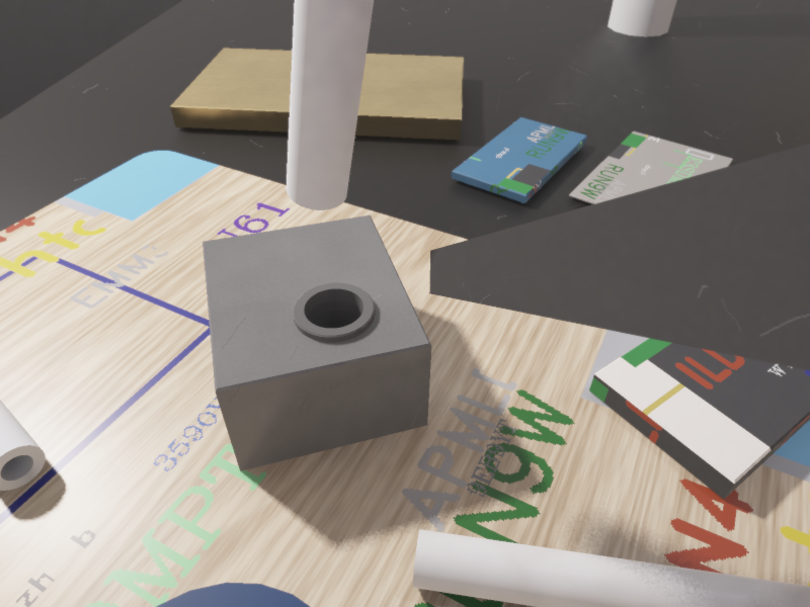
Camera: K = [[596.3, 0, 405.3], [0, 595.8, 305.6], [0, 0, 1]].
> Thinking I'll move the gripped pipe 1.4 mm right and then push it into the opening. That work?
No. Swing the gripped pipe's back end 9° left and 8° farther from the camera, pivoting on its tip. Then make that move, and push it straight in.
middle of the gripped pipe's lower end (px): [316, 190]
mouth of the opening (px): [333, 307]
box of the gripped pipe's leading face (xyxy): [286, 172, 346, 210]
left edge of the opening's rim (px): [304, 310]
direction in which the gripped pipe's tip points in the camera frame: [-0.18, 0.66, 0.73]
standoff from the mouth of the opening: 38.0 mm
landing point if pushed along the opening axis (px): [329, 308]
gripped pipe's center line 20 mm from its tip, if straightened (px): [308, 110]
